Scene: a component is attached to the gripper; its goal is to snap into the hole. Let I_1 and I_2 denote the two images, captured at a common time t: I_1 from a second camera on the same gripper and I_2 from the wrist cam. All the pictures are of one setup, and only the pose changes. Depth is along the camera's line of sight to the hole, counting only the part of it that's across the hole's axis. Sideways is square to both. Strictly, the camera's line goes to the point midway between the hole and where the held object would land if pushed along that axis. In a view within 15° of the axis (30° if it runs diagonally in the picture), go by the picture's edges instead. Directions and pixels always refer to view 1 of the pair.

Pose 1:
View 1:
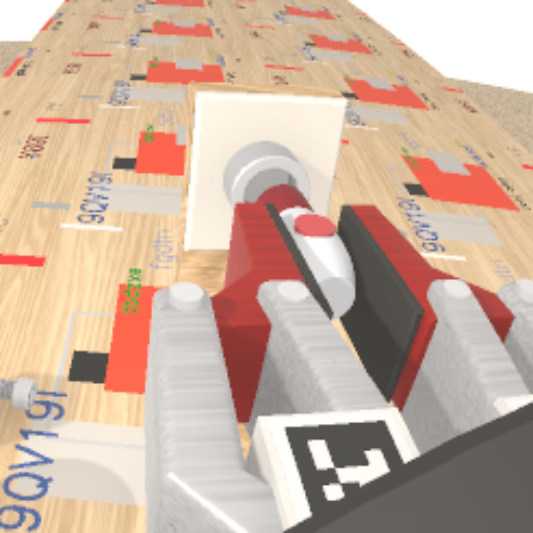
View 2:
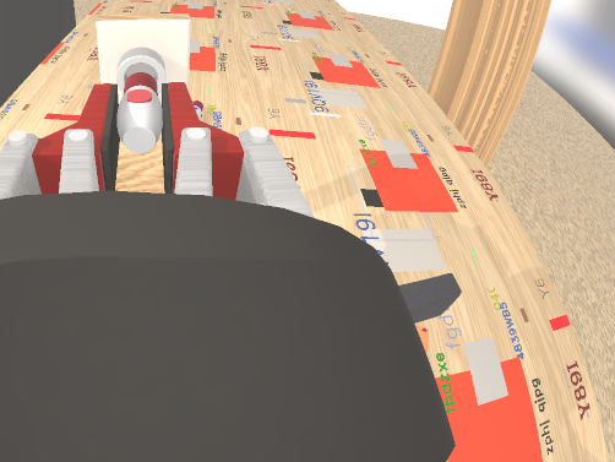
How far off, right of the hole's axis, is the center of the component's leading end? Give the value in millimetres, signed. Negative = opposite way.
0.0
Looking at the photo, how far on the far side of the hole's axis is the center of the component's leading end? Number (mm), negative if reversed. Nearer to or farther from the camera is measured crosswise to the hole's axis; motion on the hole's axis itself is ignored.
0.0
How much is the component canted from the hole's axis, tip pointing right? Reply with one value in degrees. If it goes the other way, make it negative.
0
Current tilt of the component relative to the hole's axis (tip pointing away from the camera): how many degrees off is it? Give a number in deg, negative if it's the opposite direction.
0

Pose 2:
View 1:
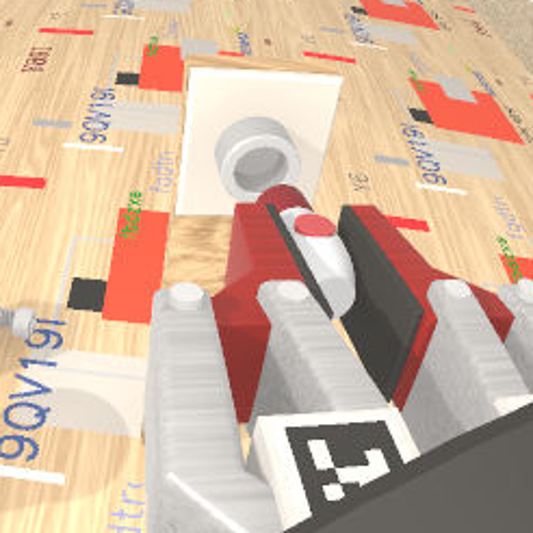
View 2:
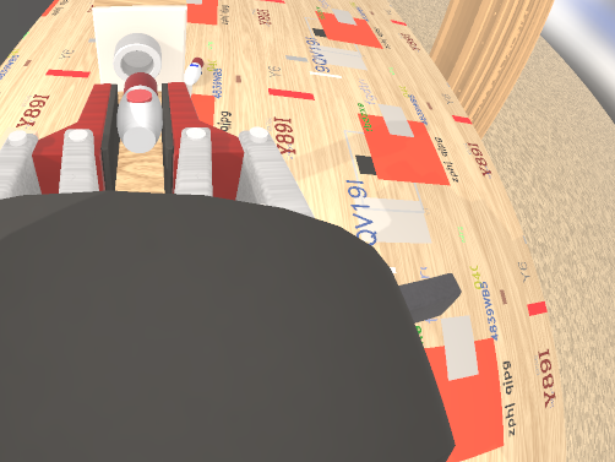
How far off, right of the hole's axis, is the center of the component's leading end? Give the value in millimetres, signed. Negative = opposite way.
+0.7
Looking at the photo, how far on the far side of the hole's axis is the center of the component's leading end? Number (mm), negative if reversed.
+2.0
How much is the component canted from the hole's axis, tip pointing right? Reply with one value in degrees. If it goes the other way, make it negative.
-5
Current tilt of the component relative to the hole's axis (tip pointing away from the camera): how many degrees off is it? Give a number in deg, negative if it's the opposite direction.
+8

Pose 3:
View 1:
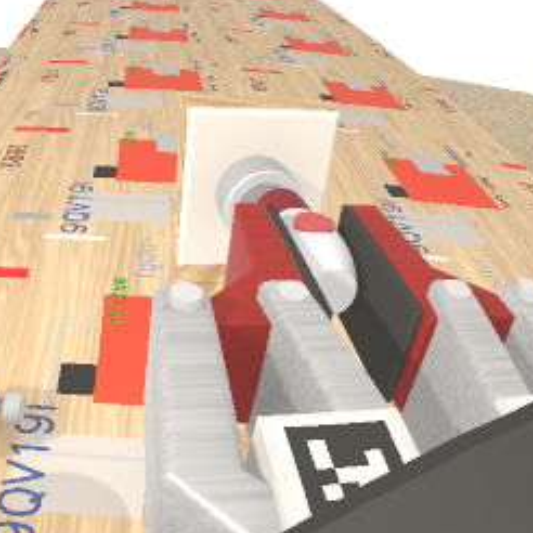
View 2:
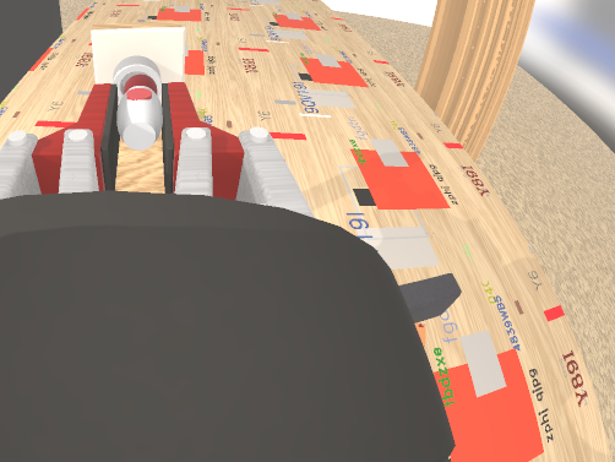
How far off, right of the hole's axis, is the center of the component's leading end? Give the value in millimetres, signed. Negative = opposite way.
+2.0
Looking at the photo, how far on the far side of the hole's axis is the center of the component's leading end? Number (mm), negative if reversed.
-0.6
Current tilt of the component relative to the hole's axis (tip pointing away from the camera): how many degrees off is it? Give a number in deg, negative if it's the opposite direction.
+4

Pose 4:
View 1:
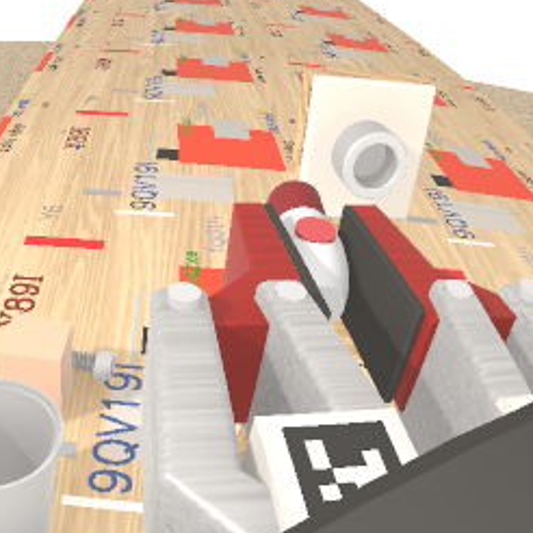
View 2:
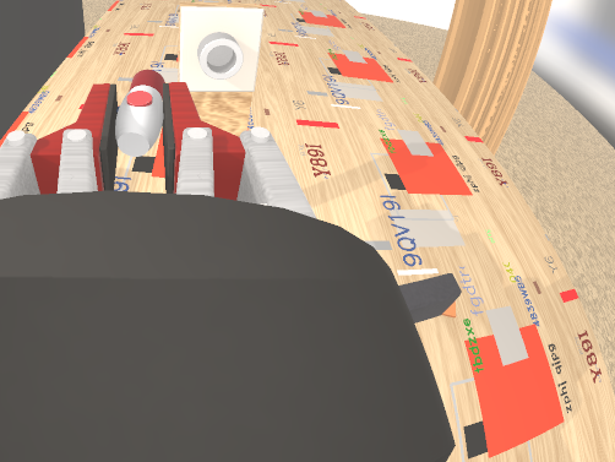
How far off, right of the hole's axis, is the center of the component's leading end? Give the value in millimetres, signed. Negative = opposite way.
-20.2
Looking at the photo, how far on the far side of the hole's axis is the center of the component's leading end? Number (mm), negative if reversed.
-21.6
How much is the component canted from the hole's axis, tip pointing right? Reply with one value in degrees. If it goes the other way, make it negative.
+10
